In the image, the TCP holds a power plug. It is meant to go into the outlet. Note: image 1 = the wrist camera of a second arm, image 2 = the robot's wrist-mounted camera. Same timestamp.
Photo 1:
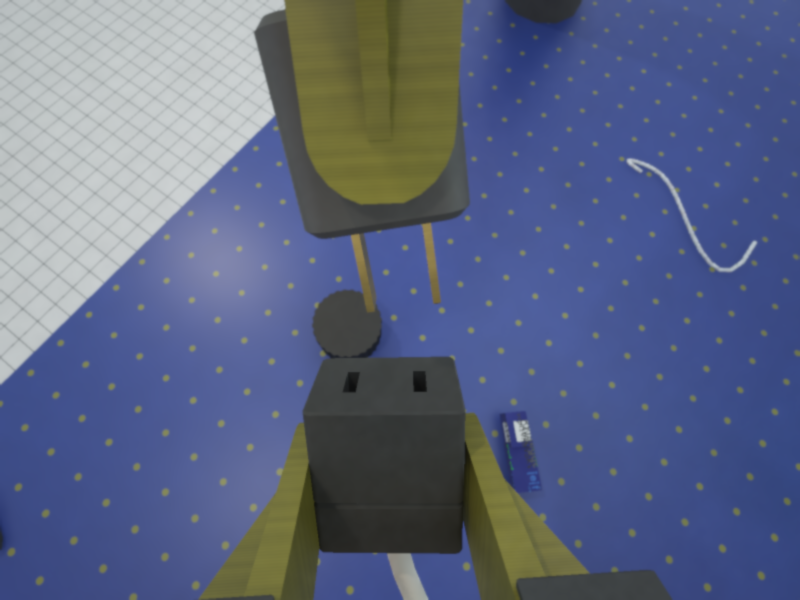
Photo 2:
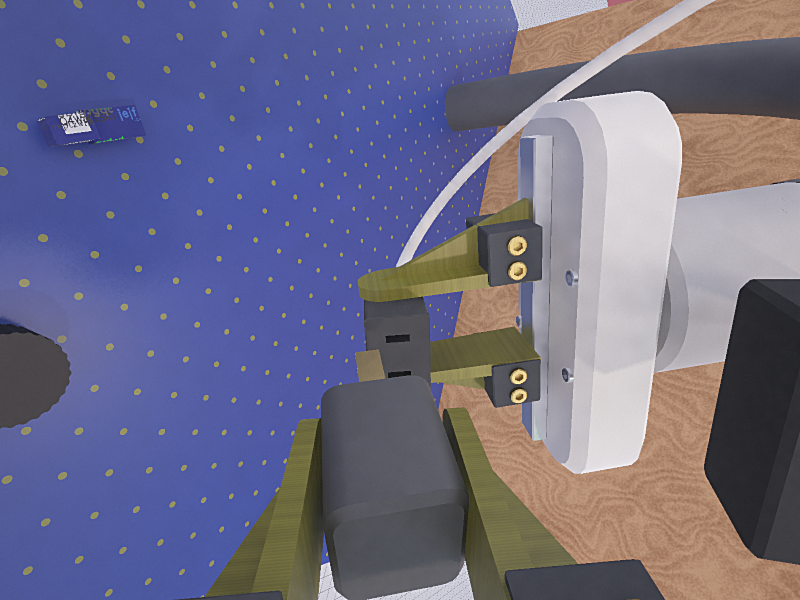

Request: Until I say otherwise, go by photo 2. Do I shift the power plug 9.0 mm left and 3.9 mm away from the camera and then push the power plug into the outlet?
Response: Not yet. That move goes the wrong way. Swing the power plug's back end 5° left and 7° towards the camera, pivoting on its leading end. Move the power plug 9.0 mm right and 3.9 mm away from the camera. Then guide it straight in.
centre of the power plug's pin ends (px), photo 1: (404, 301)
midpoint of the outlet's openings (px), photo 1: (385, 381)
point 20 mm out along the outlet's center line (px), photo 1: (380, 278)
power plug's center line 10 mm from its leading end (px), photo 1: (395, 254)
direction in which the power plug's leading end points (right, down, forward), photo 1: [0.17, 0.90, 0.40]
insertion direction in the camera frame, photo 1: [0.04, 0.95, 0.32]
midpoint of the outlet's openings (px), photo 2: (398, 357)
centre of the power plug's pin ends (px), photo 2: (368, 371)
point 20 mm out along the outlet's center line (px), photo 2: (404, 397)
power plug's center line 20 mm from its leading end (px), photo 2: (378, 426)
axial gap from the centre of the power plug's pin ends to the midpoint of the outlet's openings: 12.3 mm
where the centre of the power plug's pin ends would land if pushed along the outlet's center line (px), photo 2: (368, 348)
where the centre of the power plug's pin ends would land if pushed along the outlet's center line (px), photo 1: (405, 357)
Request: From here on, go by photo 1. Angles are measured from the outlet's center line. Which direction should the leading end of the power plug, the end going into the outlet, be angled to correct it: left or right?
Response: left
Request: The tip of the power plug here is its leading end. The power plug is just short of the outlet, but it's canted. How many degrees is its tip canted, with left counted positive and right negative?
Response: -7°
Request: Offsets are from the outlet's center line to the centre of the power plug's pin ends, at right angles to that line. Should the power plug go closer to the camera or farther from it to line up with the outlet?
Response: Closer
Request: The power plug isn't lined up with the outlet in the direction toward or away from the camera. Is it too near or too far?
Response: Too far
